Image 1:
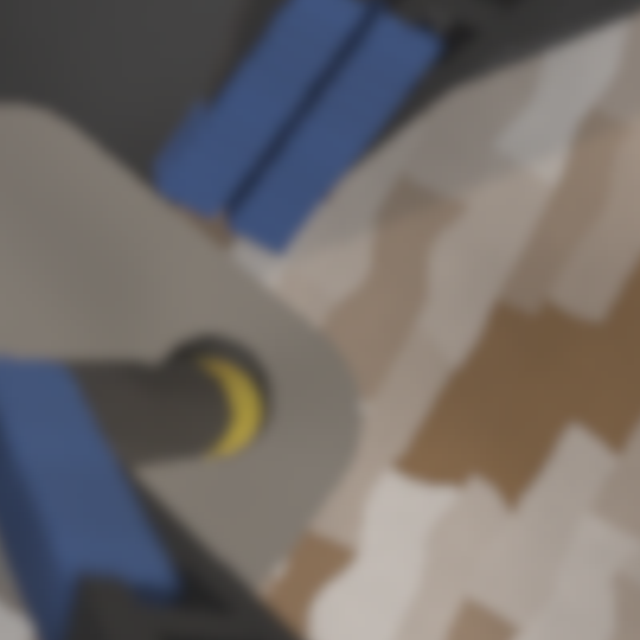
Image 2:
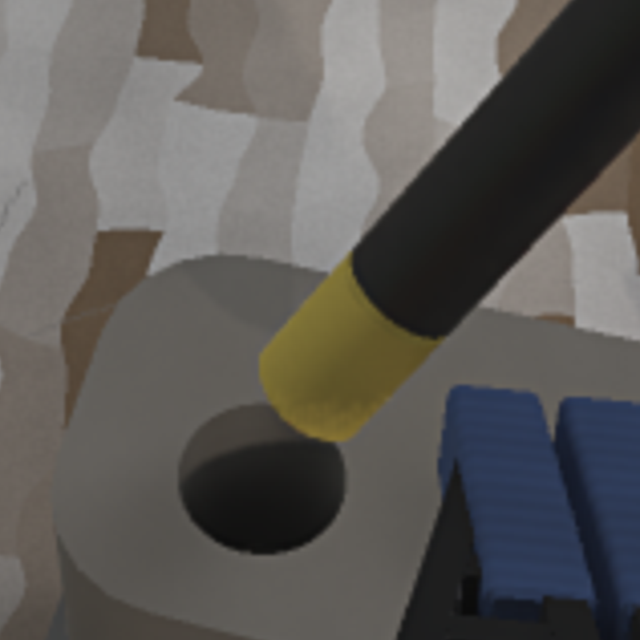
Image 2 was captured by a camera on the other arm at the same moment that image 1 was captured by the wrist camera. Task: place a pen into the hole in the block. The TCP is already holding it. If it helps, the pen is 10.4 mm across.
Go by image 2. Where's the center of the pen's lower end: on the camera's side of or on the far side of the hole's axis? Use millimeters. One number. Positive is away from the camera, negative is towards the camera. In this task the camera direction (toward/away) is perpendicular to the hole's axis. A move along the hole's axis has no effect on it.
3
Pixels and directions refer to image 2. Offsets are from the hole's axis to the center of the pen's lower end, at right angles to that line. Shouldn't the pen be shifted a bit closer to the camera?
Yes
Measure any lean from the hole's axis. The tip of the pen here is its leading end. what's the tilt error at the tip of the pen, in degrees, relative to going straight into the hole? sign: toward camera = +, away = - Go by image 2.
+17°
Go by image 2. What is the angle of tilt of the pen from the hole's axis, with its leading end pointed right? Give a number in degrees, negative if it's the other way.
-31
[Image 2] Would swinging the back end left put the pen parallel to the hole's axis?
Yes
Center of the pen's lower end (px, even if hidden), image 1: (212, 407)
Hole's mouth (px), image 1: (212, 396)
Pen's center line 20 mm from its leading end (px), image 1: (171, 410)
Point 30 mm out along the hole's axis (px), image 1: (335, 411)
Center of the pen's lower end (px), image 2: (303, 398)
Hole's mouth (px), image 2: (262, 477)
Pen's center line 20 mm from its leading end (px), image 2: (443, 244)
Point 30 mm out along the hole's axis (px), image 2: (269, 281)
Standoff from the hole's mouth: 9 mm
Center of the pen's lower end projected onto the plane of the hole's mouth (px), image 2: (299, 452)
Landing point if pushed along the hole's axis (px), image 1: (179, 403)
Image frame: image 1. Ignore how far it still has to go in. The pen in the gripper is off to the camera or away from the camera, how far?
To the camera, 4 mm.
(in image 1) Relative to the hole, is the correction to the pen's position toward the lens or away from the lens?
Away from the lens
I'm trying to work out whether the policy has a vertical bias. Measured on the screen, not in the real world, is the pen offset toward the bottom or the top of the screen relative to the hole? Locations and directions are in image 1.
Bottom
